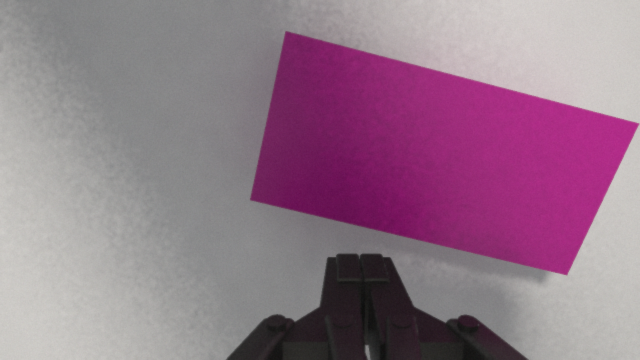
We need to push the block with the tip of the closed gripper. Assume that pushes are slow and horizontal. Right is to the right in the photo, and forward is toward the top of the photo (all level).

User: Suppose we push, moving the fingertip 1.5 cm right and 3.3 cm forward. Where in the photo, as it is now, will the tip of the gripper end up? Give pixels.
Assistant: [413, 187]

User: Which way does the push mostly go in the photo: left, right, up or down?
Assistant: up

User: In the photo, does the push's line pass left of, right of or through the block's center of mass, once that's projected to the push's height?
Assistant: Through it

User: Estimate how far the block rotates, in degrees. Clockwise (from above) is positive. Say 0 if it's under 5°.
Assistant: 0
